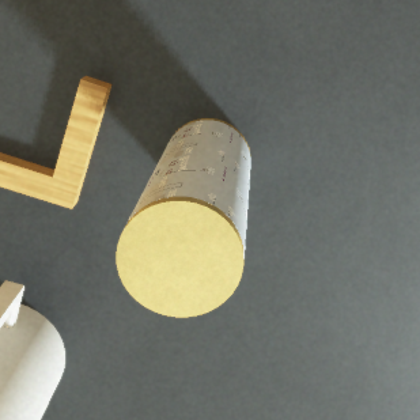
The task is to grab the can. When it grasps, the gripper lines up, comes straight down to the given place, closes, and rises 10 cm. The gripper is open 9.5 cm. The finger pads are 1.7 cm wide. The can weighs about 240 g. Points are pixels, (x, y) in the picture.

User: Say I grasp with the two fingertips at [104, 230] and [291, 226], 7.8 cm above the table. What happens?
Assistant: It's held firmly, and lifts cleanly.
